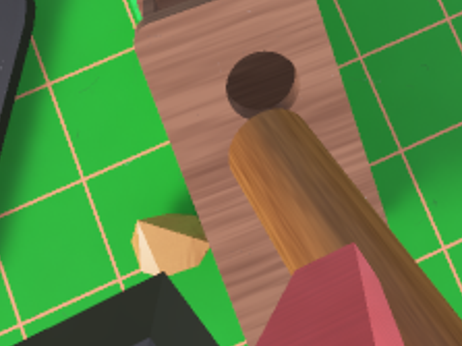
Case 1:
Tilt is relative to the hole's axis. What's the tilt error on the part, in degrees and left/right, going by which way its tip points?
11.4° left
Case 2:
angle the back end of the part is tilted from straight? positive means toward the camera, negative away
-9.6°
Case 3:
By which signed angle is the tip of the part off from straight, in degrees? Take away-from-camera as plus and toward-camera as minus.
-9.6°
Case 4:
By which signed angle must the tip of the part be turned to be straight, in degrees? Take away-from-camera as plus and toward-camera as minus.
+9.6°
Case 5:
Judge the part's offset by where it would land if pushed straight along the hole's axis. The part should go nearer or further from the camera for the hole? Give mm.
Further, 2.7 mm.
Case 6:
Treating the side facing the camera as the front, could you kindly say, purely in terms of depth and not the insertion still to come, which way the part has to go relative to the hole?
Toward the back
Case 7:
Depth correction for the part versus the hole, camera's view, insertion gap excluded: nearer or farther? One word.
farther
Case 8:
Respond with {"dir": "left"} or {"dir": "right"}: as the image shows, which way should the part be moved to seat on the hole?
{"dir": "right"}
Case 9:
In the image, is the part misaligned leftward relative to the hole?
Yes
